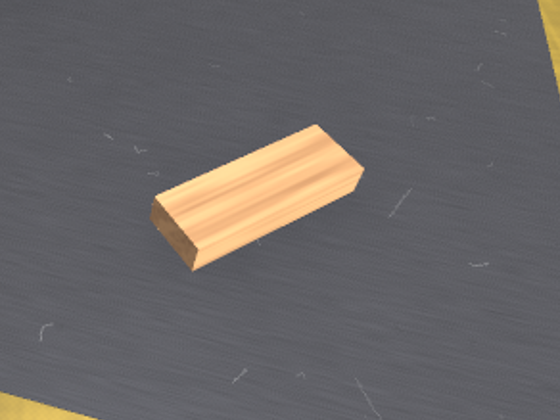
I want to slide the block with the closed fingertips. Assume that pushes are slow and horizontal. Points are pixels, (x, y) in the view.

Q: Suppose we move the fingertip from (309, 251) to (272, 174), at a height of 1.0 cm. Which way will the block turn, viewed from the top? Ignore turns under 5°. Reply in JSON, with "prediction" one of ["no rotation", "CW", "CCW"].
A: {"prediction": "CCW"}
